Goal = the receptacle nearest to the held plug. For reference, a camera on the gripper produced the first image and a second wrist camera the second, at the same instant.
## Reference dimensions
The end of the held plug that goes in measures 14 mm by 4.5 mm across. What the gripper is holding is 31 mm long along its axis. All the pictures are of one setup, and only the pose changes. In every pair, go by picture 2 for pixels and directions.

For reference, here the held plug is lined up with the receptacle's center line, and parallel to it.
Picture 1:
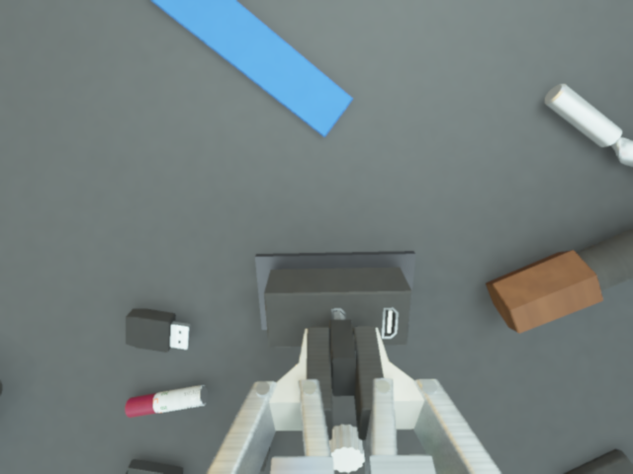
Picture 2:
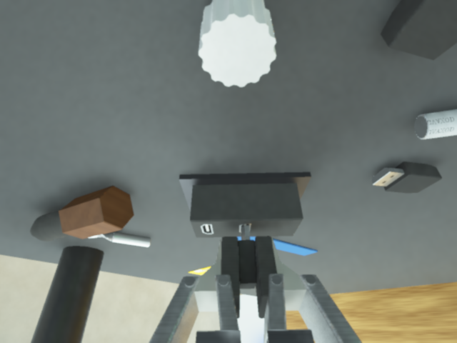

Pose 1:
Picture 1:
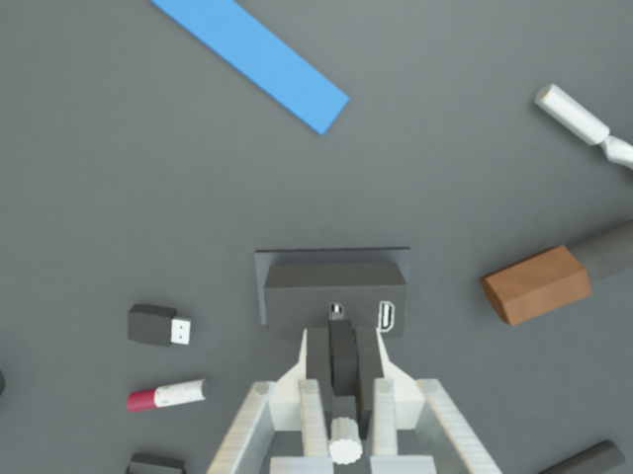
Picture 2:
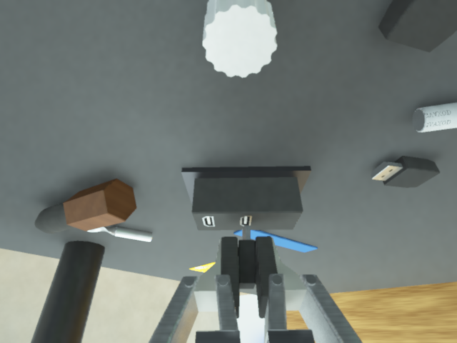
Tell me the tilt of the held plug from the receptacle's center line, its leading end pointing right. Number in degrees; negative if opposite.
+2

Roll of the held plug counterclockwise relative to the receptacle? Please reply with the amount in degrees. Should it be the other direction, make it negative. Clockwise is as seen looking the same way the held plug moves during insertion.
0

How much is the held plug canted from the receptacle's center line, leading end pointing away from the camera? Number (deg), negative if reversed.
+1
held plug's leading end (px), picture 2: (245, 229)
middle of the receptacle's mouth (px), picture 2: (245, 221)
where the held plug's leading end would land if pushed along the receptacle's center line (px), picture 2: (245, 221)
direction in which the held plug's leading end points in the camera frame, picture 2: [0.02, -0.83, 0.56]
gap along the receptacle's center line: 5 mm

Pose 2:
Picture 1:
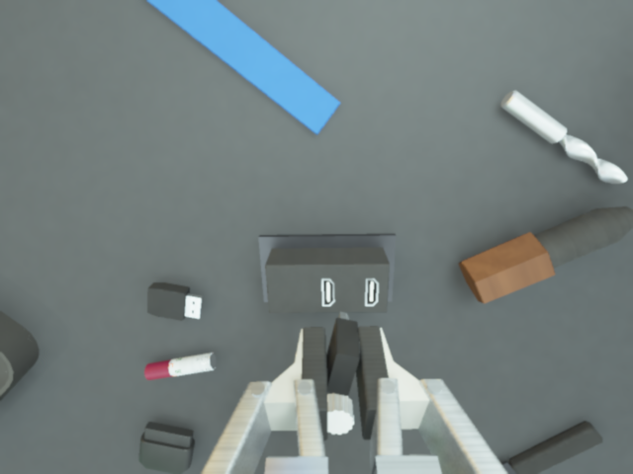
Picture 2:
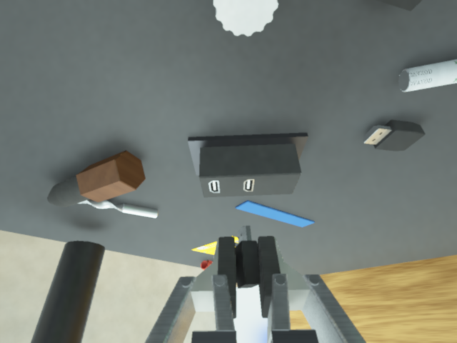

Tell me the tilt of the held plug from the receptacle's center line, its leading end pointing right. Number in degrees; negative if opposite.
-2

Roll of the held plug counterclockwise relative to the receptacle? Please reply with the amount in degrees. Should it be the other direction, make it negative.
-13

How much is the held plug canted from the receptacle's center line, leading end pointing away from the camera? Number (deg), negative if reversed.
-2
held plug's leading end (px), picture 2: (243, 229)
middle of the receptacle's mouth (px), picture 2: (248, 185)
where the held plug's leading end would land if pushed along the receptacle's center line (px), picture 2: (240, 185)
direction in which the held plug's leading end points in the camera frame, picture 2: [-0.06, -0.86, 0.50]
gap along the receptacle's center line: 29 mm

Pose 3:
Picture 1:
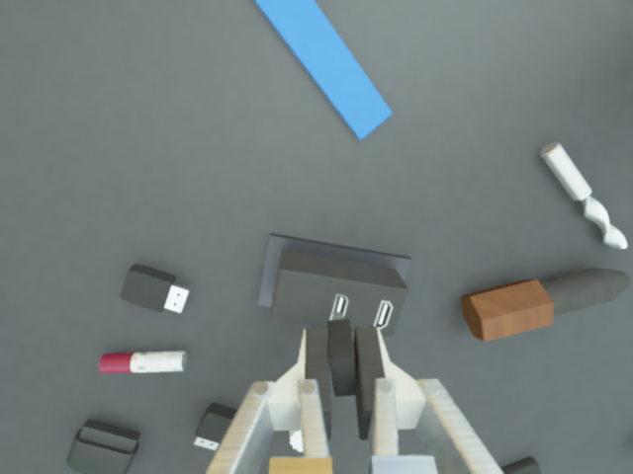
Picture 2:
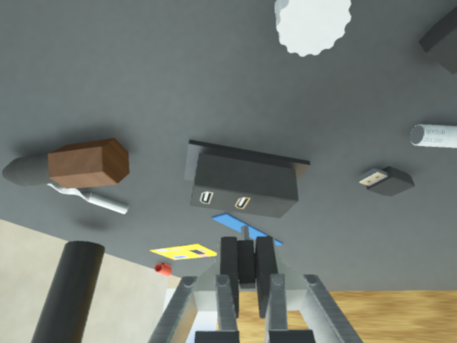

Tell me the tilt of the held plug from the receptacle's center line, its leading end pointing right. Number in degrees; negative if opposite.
-4

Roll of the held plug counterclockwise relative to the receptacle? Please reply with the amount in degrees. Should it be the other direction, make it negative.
+18

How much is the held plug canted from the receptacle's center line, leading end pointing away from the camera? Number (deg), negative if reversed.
0
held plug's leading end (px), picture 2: (244, 229)
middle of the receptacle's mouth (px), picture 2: (241, 202)
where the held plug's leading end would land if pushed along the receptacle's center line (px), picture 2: (245, 204)
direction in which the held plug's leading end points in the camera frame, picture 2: [-0.01, -0.84, 0.55]
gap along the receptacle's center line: 16 mm
